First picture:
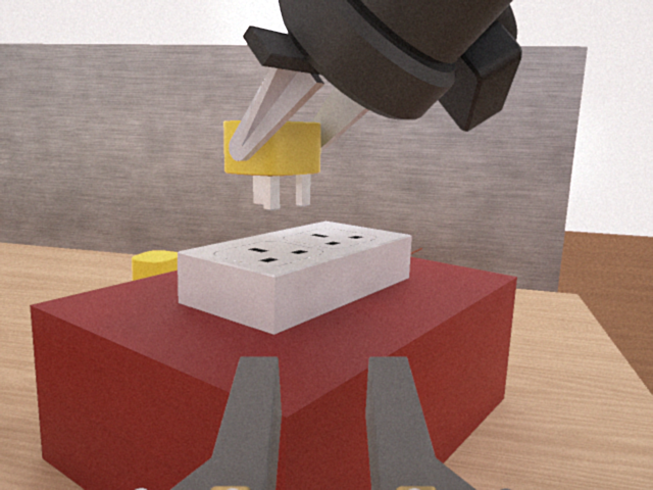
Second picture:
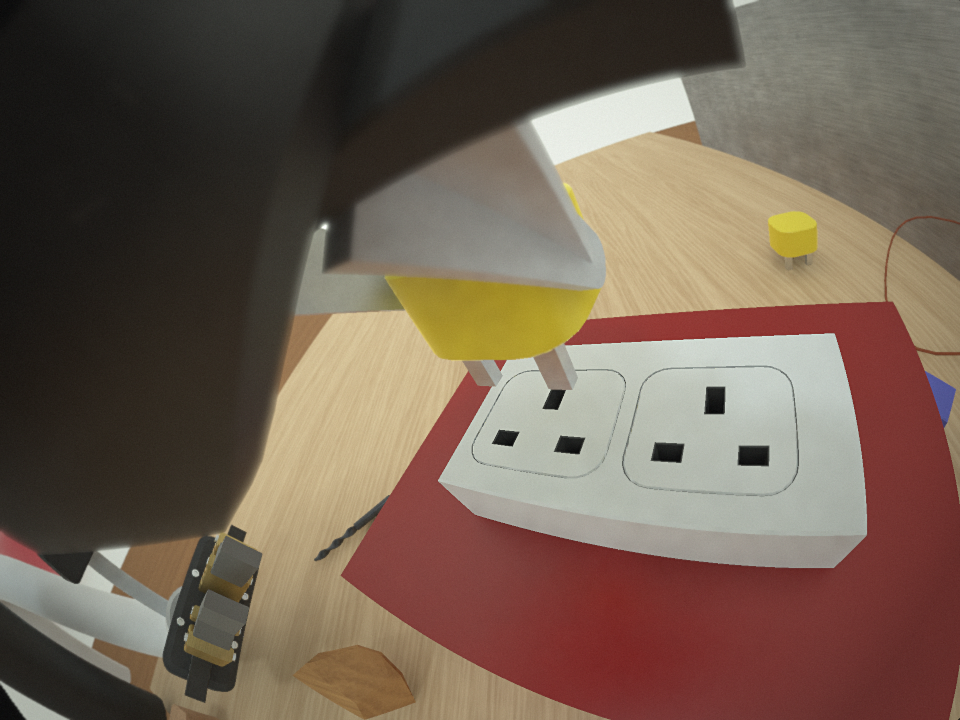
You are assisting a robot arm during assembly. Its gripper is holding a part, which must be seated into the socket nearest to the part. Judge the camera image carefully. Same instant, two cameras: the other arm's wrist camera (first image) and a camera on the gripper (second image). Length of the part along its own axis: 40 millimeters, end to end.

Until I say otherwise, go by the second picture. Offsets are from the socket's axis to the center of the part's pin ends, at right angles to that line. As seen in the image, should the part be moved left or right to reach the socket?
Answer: Left

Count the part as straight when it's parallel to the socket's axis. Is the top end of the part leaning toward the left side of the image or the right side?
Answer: Right side

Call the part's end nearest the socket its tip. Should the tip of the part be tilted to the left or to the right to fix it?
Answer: The tip should be tilted to the right.
